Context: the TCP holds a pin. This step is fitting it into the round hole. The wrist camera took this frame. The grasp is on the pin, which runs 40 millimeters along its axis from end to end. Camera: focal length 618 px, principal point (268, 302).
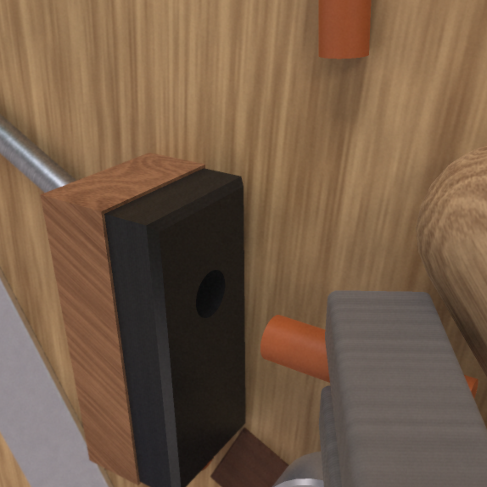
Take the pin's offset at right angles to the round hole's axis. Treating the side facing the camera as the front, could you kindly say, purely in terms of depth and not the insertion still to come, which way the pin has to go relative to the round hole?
Toward the back

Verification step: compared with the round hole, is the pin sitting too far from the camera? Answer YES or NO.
NO

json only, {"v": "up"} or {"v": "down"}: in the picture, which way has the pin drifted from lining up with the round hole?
{"v": "down"}

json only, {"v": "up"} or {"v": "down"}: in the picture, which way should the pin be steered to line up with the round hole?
{"v": "up"}

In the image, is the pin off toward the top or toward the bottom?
Bottom
